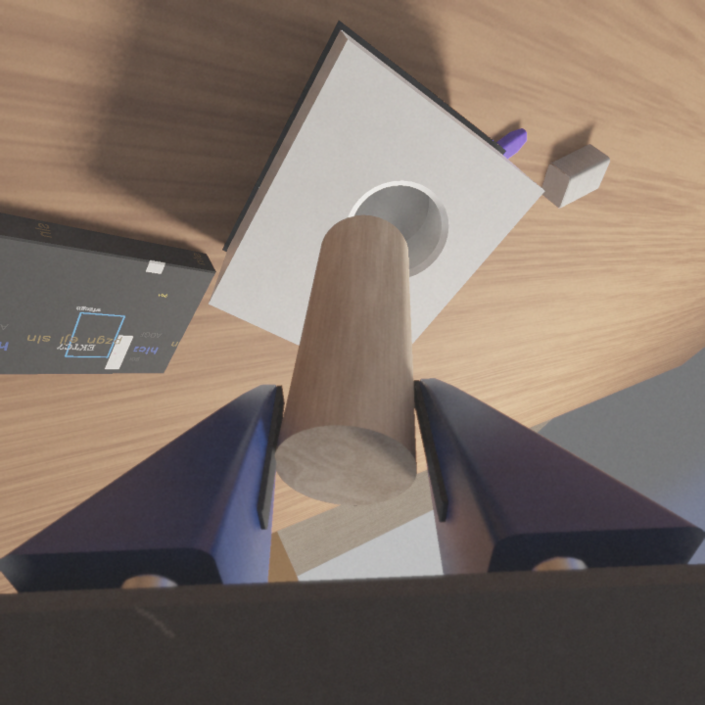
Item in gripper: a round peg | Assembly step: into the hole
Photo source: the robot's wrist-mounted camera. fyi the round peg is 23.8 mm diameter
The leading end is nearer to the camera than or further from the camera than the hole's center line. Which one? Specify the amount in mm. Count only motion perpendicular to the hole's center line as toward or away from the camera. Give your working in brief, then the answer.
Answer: Leading end at (364, 256), hole at (396, 233)
Gap along the axis ≈ 19.6 mm
Pushed straight in, it lands at (358, 227)
Its miss has a component of 16.9 px nearer to the camera
Scale that way ≈ 3.09 px/mm
Offset = 16.9 / 3.09 = 5.5 mm
Answer: 5.5 mm nearer

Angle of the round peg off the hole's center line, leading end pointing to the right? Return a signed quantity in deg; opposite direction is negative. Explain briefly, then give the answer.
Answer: Leading end at (364, 256)
50 mm back along its center line: (351, 396)
If it were straight, that would be at (385, 376)
The difference has a component of 39.6 px to the left
At about 5.3 px/mm, that's 39.6 / 5.3 = 7.5 mm
Its tail end leans asin(7.5 / 50) = 9° that way, so its leading end points to the right
Answer: 9

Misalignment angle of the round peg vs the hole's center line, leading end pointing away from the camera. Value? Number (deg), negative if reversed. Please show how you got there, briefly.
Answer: Leading end at (364, 256)
50 mm back along its center line: (351, 396)
If it were straight, that would be at (385, 376)
The difference has a component of 13.3 px further from the camera
At about 4.01 px/mm, that's 13.3 / 4.01 = 3.3 mm
Its tail end leans asin(3.3 / 50) = 4° that way, so its leading end points nearer to the camera
Answer: -4

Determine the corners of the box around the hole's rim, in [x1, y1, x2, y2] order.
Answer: [351, 187, 442, 274]

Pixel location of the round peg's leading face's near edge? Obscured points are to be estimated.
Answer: (351, 216)

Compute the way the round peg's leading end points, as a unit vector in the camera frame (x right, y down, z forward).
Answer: [0.07, -0.69, 0.72]

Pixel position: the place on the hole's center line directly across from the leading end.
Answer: (406, 262)
